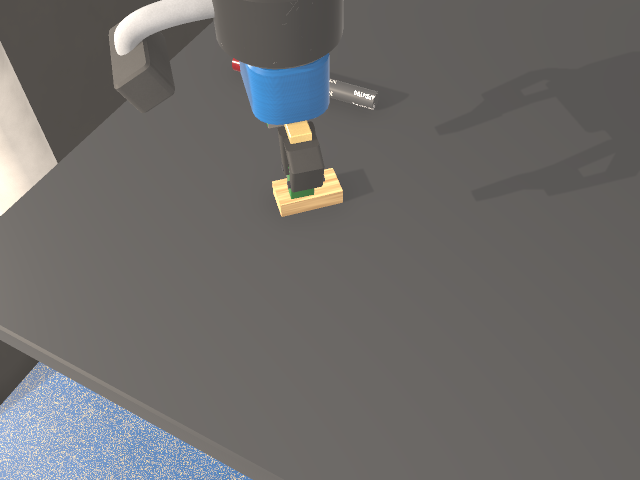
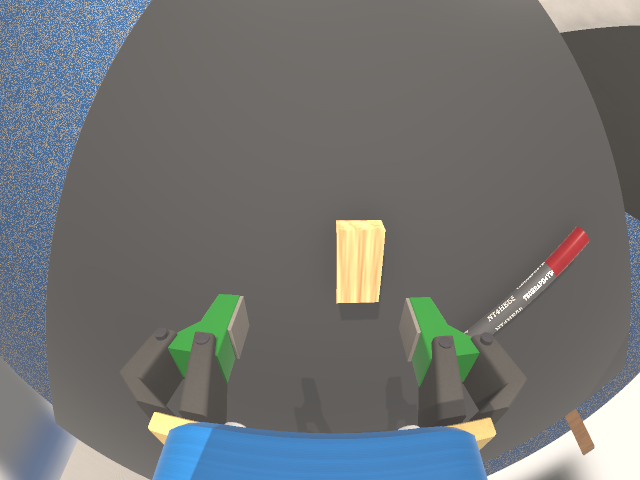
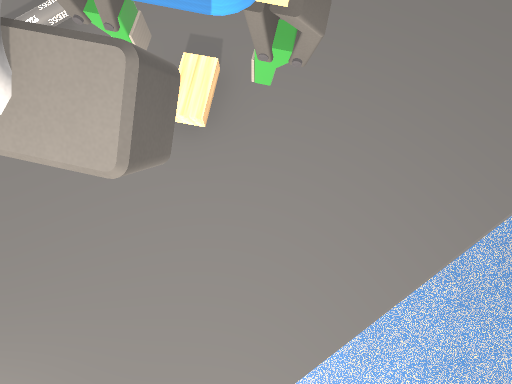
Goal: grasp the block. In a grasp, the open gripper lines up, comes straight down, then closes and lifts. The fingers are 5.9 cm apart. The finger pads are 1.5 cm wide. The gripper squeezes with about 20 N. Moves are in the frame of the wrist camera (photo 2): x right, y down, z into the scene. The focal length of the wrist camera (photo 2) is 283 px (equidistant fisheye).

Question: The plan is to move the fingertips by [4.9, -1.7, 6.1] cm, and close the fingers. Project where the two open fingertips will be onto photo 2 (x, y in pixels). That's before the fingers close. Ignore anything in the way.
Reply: [355, 258] and [448, 258]

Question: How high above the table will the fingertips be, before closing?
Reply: 0.6 cm

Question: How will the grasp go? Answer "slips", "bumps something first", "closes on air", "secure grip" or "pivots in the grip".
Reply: bumps something first
